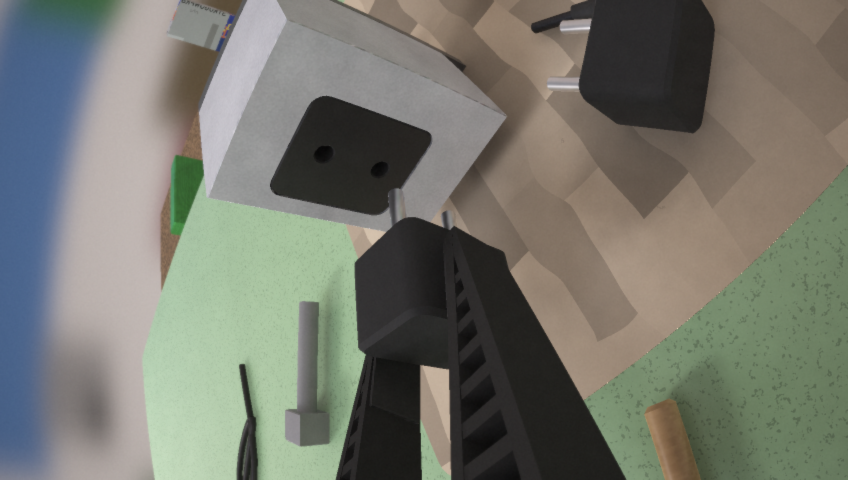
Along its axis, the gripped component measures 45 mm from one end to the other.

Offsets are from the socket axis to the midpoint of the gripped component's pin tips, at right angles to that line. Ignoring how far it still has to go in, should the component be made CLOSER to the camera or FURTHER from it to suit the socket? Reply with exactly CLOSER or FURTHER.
CLOSER

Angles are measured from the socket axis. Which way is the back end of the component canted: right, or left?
It's canted left.

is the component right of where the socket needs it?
yes
